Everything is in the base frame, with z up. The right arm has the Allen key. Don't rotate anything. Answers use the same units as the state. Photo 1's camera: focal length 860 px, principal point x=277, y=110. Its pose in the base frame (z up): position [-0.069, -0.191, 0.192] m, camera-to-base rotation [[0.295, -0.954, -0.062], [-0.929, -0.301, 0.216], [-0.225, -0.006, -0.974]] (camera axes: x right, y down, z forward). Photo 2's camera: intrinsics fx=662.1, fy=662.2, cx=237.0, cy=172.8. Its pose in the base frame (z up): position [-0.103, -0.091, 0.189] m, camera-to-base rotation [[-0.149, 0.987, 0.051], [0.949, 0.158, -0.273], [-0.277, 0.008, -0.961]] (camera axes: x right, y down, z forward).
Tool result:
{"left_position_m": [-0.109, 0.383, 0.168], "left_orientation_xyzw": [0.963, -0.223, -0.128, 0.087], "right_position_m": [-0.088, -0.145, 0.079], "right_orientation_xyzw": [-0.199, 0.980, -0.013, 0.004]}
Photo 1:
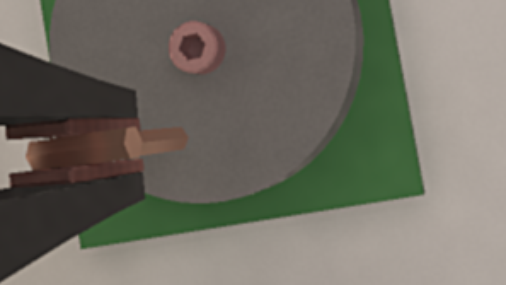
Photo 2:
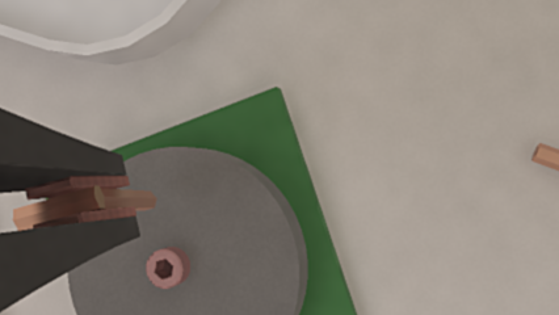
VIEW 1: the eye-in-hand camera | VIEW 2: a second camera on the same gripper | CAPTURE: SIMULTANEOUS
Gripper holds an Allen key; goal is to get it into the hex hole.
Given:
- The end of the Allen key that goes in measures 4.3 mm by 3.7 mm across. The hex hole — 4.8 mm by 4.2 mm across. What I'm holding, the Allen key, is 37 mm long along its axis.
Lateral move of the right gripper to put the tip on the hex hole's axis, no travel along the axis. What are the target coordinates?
[-0.073, -0.141, 0.079]
